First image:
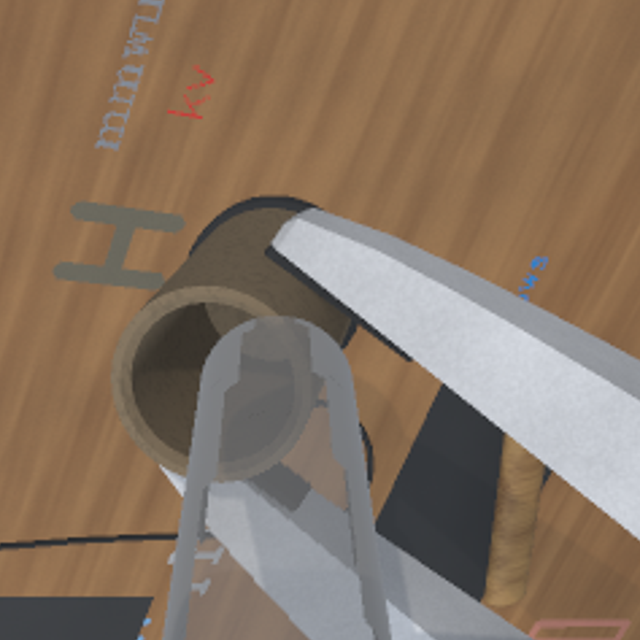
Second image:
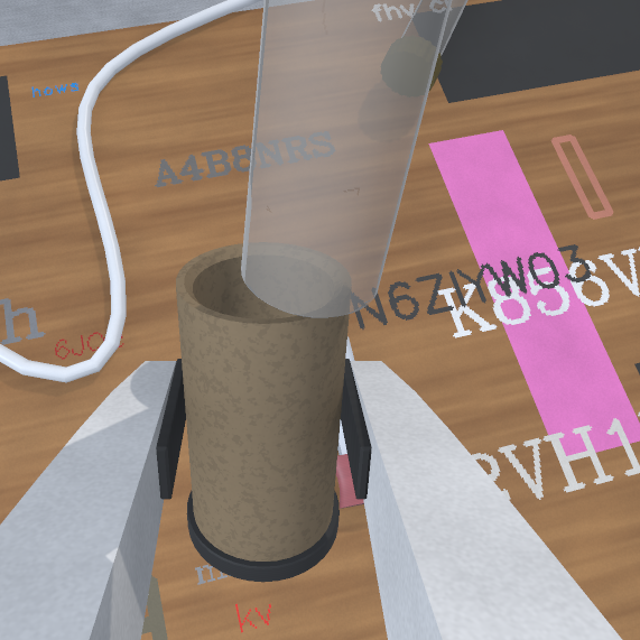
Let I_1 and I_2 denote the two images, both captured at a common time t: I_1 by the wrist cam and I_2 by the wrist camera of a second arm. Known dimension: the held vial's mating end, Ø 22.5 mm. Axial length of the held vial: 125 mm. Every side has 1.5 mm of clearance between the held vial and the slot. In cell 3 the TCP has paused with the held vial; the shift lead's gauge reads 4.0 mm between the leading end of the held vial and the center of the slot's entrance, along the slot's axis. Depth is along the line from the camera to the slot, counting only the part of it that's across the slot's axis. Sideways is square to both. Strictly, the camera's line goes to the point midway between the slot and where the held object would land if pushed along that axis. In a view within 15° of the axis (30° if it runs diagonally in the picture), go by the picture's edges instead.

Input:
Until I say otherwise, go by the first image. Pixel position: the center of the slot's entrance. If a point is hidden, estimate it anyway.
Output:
(210, 387)
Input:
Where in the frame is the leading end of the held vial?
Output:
(276, 388)
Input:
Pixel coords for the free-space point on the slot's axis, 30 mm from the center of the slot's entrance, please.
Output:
(165, 455)
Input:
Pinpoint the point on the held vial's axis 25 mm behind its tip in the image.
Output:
(276, 446)
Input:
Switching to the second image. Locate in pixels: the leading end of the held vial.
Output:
(309, 279)
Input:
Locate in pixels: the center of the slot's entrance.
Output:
(263, 278)
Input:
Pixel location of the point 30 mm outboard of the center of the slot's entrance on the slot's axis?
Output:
(264, 104)
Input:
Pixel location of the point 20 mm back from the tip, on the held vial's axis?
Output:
(328, 166)
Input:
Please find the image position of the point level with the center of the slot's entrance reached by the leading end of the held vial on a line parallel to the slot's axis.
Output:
(308, 300)
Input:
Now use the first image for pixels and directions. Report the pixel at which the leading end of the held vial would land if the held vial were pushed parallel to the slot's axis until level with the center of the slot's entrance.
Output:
(280, 379)
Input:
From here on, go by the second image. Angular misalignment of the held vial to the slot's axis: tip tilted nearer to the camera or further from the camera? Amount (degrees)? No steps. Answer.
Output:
7° further
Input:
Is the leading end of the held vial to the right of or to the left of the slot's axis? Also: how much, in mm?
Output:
7.8 mm right
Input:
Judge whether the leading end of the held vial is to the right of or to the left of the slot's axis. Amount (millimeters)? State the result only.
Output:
7.8 mm right
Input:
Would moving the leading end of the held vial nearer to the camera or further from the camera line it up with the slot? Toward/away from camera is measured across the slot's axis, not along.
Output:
Further
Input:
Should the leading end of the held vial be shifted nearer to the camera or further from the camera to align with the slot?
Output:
Further
